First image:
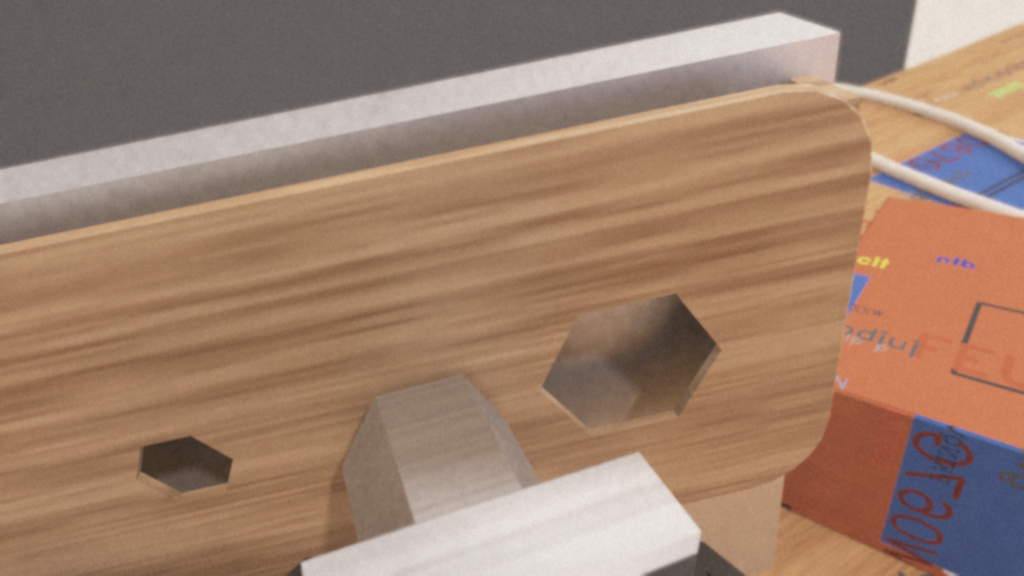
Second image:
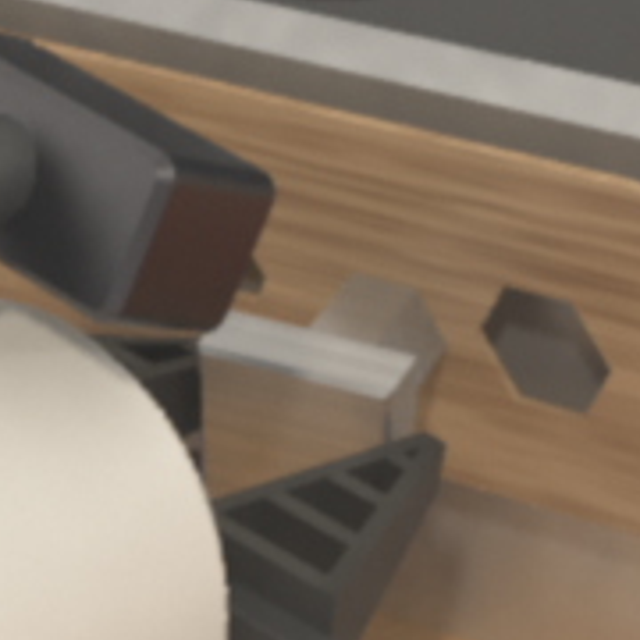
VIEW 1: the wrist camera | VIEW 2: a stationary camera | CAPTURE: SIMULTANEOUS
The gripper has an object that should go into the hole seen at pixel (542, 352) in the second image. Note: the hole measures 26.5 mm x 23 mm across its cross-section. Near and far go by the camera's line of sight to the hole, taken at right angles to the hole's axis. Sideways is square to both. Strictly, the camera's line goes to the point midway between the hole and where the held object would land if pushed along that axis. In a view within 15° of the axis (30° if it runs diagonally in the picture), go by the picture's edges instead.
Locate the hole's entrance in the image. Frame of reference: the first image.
[631, 370]
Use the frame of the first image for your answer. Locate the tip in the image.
[425, 438]
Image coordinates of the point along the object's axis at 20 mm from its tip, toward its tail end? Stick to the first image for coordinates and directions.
[471, 557]
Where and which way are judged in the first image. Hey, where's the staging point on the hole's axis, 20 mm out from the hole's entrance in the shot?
[685, 481]
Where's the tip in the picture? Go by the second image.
[384, 327]
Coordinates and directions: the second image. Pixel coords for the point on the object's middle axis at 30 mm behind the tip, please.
[312, 426]
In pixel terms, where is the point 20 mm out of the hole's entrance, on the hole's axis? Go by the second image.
[474, 415]
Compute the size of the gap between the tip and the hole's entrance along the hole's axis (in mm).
2.5 mm
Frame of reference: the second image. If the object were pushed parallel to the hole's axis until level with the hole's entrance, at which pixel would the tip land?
[393, 320]
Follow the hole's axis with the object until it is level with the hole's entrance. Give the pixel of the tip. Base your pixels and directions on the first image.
[424, 425]
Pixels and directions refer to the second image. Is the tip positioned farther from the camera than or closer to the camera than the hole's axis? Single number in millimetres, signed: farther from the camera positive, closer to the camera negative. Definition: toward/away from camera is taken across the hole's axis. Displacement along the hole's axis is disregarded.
22.1
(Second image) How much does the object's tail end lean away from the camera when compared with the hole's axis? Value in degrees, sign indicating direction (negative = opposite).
-9
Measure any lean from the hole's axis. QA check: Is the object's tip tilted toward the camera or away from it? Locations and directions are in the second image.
The tip is tilted 9° away from the camera.
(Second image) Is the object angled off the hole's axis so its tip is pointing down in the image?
No
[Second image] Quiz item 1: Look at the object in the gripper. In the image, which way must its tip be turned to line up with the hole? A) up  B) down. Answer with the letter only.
B
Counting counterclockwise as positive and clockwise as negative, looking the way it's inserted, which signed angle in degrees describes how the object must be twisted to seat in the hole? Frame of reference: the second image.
8°
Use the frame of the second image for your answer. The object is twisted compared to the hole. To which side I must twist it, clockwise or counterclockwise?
Counterclockwise
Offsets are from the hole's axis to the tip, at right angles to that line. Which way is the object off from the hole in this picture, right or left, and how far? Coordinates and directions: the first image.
Left, 30.0 mm
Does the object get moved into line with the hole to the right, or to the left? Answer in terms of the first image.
right
